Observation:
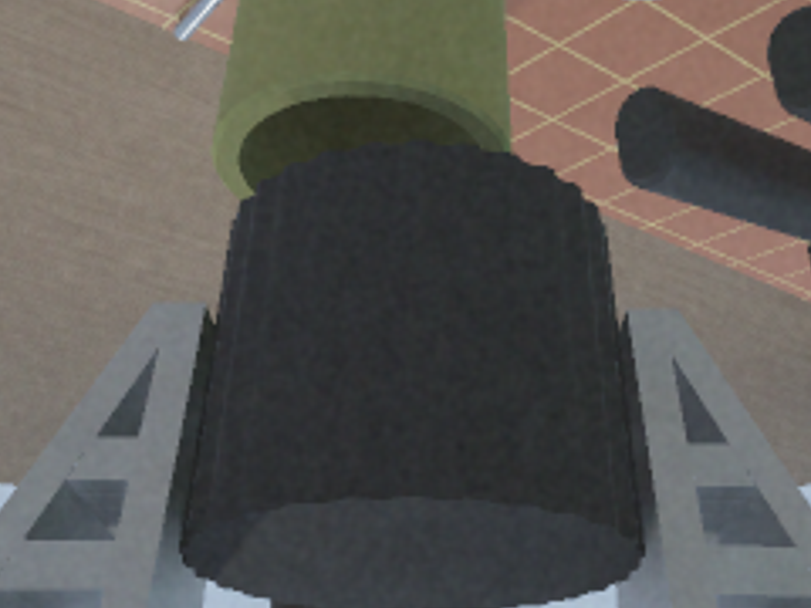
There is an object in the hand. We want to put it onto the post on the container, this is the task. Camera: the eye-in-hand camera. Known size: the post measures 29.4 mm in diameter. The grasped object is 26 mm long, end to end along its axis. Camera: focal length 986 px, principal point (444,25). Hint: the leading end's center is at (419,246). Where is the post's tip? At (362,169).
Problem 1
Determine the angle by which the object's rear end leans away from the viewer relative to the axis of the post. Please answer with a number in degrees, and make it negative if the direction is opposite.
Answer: 0
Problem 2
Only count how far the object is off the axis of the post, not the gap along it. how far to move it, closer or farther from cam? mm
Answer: farther, 1 mm
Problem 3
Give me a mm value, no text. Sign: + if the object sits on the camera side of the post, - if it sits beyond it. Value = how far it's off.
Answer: 1
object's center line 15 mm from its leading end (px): (416,413)
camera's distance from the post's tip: 9.8 cm
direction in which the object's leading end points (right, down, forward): [0.00, -0.75, 0.66]
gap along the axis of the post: 9 mm
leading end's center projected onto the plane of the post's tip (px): (421,163)
